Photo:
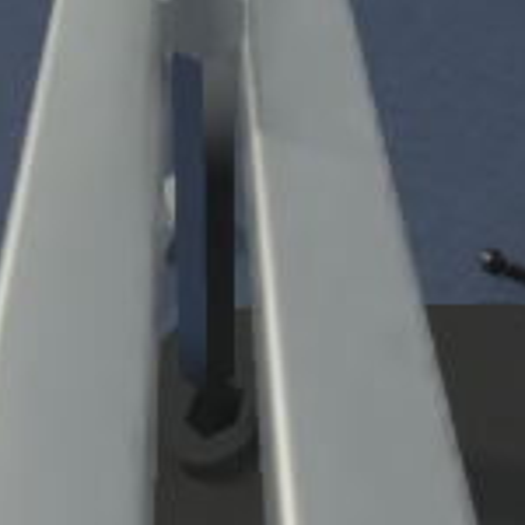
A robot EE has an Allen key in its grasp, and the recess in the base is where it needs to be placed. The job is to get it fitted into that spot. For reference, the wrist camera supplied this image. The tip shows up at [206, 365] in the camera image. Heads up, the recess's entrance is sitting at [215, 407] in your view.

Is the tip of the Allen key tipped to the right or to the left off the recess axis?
left
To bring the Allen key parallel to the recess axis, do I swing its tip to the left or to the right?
right
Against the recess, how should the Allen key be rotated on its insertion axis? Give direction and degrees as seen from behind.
Clockwise 19°
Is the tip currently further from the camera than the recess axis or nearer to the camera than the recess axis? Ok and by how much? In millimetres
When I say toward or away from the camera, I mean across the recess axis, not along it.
nearer, 1.9 mm
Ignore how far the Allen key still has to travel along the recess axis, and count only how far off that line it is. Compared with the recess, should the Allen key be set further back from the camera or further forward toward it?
Further back
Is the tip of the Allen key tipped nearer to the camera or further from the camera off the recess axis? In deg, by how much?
further, 14°
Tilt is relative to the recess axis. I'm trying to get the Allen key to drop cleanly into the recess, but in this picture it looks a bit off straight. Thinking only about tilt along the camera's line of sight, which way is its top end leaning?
Toward the camera
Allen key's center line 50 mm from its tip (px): [202, 88]
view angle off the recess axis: 47°
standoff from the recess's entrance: 8.7 mm
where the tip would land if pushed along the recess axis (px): [227, 411]
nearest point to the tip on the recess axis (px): [194, 361]
